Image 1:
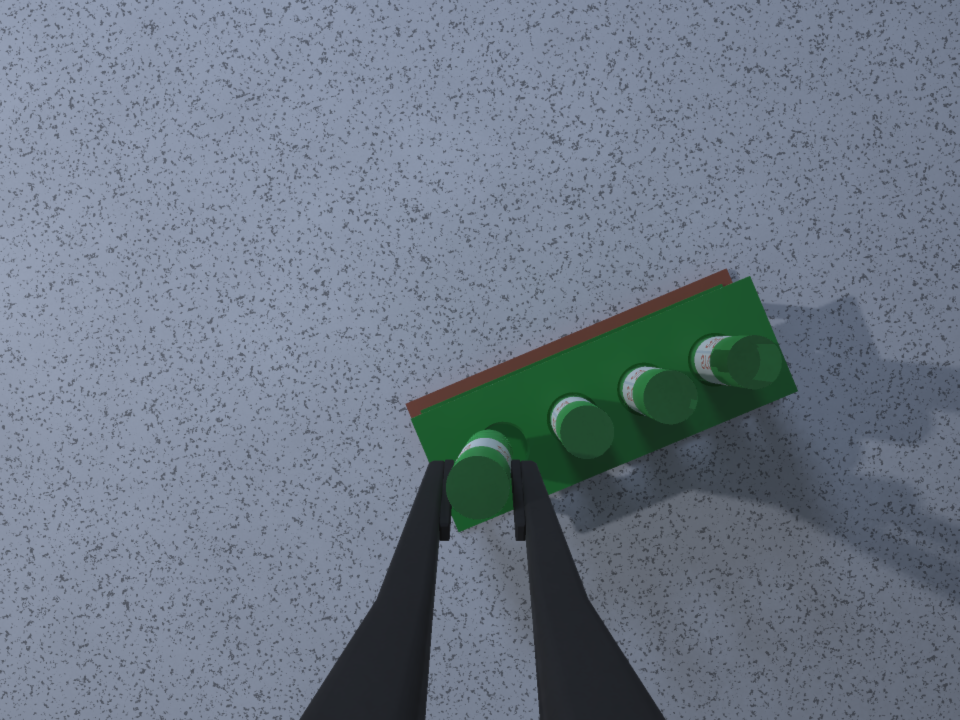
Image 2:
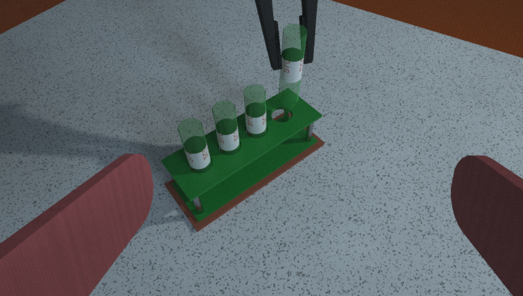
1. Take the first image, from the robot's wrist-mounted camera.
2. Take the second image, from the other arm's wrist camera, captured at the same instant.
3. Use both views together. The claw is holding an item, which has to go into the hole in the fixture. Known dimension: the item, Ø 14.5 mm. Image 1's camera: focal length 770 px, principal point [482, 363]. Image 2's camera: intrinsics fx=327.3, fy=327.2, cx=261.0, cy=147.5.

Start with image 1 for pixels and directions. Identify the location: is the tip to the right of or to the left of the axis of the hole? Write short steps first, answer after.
Tip at [490, 448], hole at [503, 448]
Gap along the axis ≈ 2.7 mm
Pushed straight in, it lands at [490, 447]
Its miss has a component of 12.9 px left
Scale that way ≈ 3.14 px/mm
Offset = 12.9 / 3.14 = 4.1 mm
=> left
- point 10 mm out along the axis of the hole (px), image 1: [503, 452]
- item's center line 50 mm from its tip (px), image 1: [481, 474]
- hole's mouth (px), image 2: [281, 114]
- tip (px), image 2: [286, 111]
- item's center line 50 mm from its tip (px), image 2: [292, 56]
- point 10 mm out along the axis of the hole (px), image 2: [281, 105]
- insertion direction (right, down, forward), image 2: [0.02, 0.61, 0.79]
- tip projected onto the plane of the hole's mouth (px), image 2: [286, 113]
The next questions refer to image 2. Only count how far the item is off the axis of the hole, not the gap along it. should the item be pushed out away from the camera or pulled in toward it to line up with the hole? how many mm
pulled in toward the camera, 1.0 mm
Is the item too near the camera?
No
